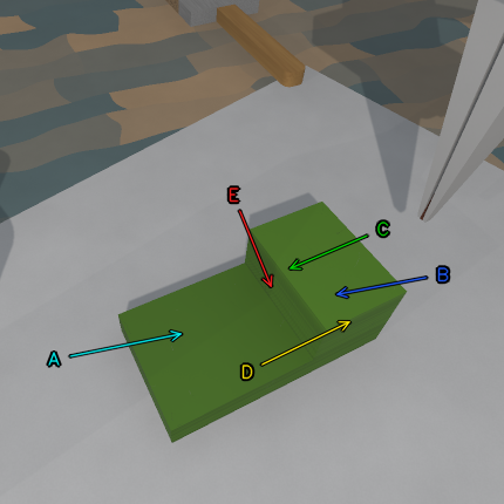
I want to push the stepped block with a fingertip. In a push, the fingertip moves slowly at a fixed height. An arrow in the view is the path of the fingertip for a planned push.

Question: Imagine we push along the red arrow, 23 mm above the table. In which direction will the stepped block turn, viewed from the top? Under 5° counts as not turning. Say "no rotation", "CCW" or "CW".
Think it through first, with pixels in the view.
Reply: The push goes from (239, 210) to (270, 286).
In the view, it goes mostly down.
The center of mass is at (275, 307). Projected to the push's height, it's at (277, 299).
The push's line passes through the center of mass.
Pushing down, through the center of mass, slides it with almost no turn.
Answer: no rotation
